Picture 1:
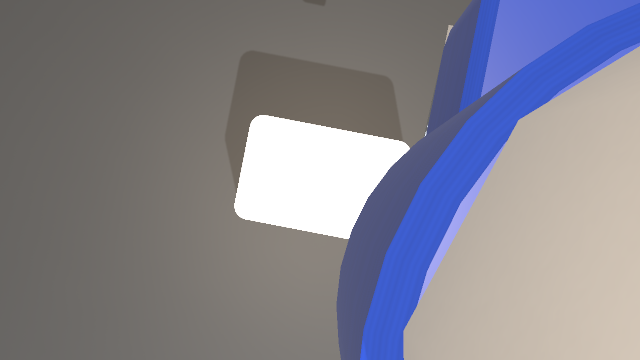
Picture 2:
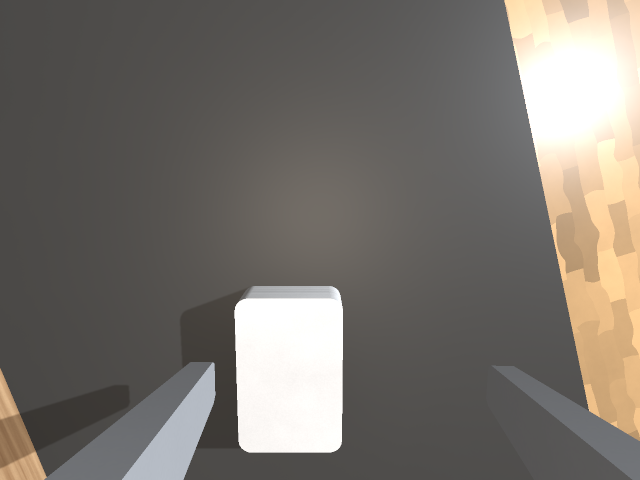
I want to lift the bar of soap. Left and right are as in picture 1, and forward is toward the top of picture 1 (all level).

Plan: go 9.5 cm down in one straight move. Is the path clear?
No
